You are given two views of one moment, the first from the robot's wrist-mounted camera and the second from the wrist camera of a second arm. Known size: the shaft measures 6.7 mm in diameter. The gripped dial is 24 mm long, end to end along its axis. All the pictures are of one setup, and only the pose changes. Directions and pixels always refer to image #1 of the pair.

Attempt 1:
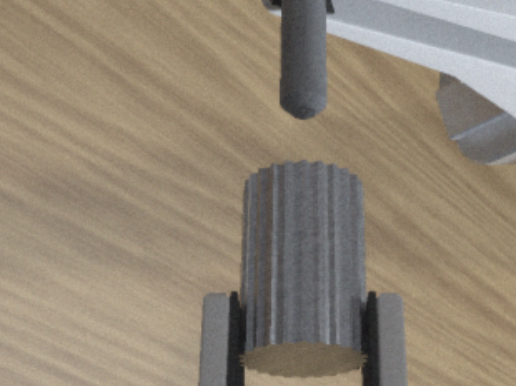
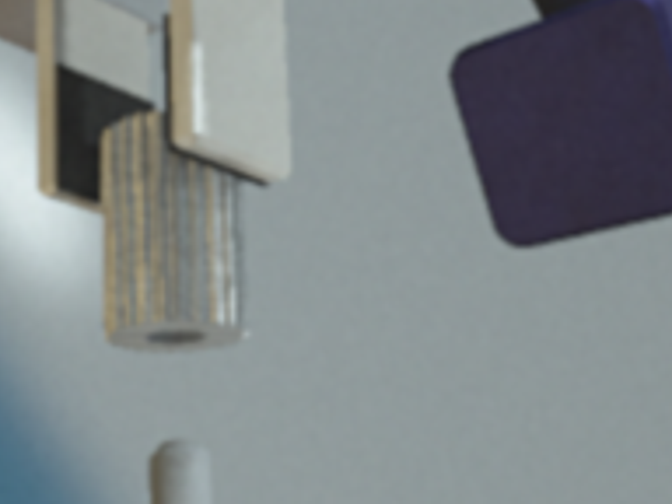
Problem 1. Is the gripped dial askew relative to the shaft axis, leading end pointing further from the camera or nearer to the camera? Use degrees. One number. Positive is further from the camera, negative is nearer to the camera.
0

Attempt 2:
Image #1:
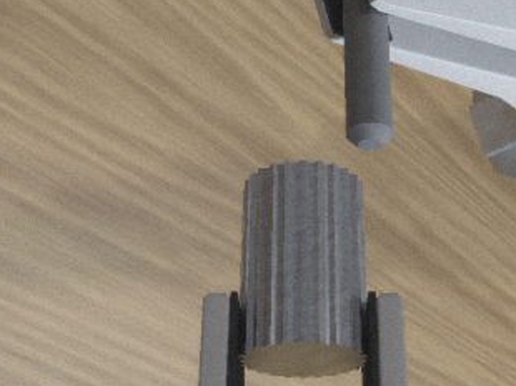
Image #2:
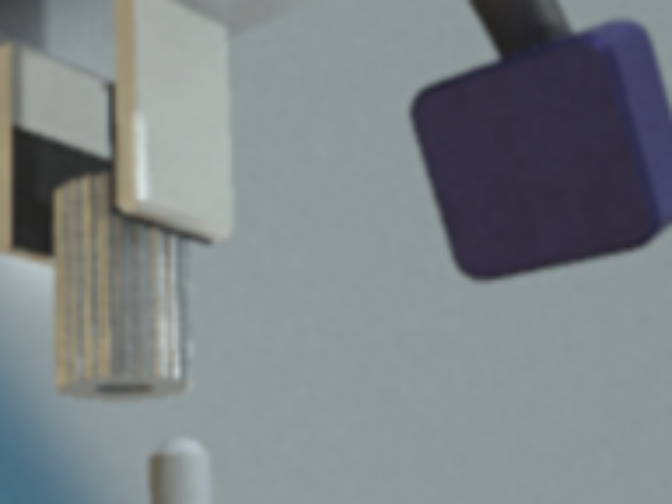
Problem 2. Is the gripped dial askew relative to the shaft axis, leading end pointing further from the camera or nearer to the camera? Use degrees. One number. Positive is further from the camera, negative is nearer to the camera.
0

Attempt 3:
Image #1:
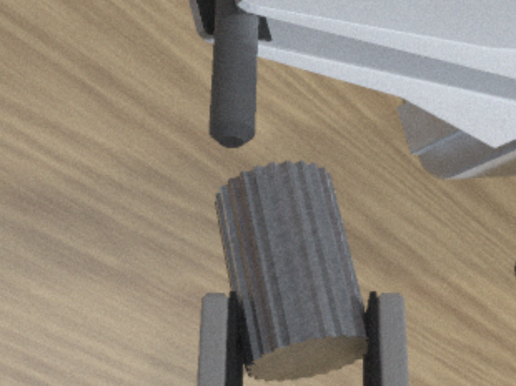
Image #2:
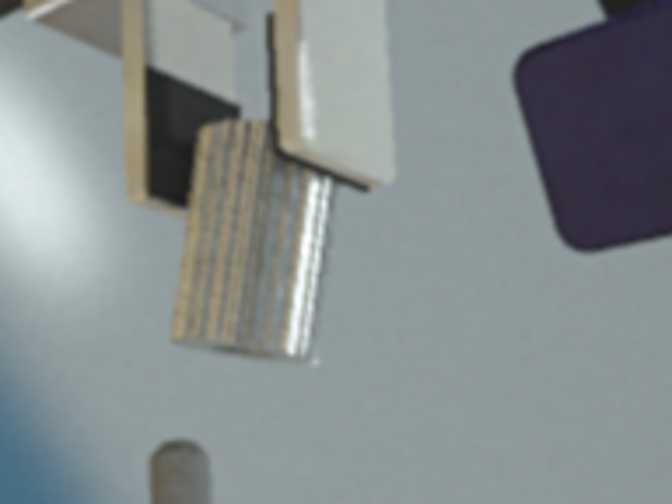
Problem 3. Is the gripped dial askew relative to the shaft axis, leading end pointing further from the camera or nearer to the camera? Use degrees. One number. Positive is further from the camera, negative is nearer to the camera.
2

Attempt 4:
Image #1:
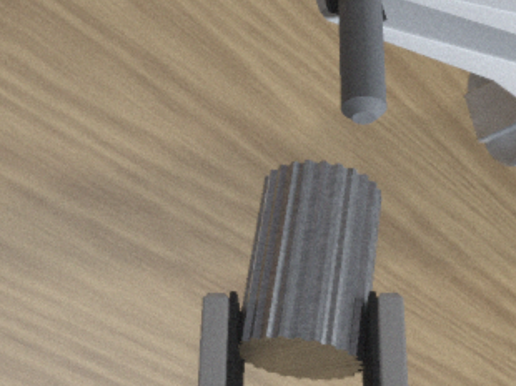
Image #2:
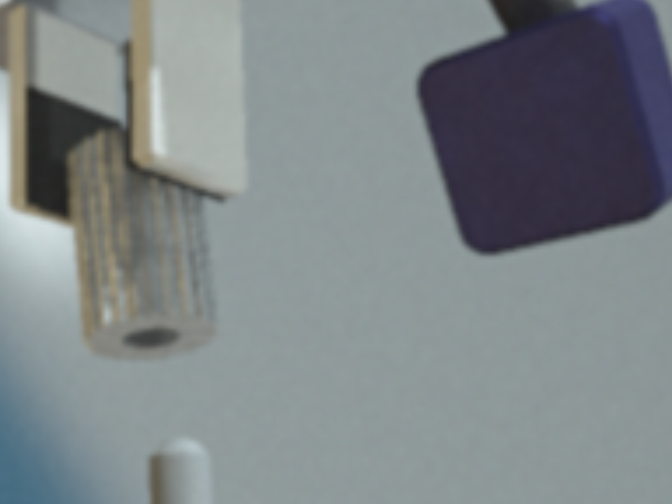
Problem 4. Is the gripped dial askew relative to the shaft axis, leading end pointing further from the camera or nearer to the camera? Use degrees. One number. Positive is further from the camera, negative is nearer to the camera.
2
